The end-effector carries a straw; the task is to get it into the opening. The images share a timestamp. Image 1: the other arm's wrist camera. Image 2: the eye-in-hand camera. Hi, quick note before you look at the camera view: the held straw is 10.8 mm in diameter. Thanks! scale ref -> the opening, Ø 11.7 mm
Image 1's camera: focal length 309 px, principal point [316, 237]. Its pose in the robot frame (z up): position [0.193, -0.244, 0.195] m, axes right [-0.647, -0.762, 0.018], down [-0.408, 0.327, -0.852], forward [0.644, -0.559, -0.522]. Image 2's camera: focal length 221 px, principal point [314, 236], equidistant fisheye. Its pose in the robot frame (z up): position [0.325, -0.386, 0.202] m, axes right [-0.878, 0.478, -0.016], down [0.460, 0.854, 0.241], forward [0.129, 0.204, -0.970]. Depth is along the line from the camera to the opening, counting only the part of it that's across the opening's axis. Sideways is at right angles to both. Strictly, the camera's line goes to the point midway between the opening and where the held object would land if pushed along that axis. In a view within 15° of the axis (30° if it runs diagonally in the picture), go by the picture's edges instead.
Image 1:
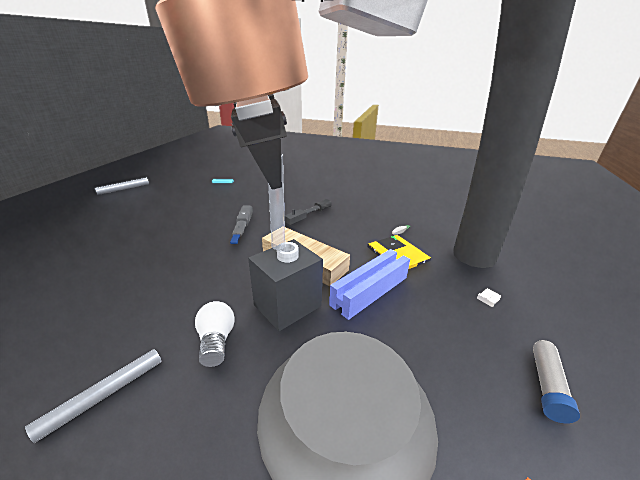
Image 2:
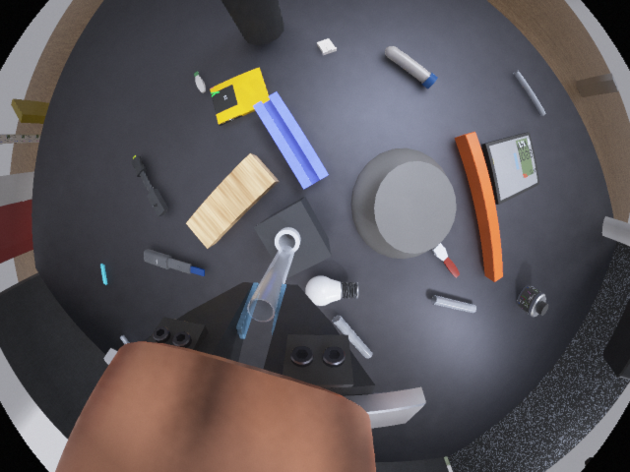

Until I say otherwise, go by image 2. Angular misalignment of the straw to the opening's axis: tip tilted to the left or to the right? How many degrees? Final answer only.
0°
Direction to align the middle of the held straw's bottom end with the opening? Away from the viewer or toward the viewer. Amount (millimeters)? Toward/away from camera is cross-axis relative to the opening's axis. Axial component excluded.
toward, 6 mm
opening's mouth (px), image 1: [287, 247]
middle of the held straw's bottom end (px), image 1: [278, 246]
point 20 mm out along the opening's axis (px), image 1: [286, 225]
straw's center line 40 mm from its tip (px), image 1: [276, 199]
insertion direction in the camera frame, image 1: [-0.02, 0.85, 0.52]
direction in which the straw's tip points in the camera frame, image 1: [-0.03, 0.85, 0.52]
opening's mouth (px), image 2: [287, 242]
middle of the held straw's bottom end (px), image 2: [286, 252]
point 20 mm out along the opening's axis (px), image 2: [282, 251]
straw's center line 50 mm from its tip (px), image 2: [271, 285]
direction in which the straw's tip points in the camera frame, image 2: [0.01, -0.23, 0.97]
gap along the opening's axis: 2 mm
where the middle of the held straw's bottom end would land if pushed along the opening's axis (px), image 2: [286, 251]
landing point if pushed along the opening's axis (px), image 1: [278, 248]
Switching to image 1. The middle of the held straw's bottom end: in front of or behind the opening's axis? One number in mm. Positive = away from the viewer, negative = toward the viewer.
0
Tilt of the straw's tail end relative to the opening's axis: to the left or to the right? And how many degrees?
right, 1°
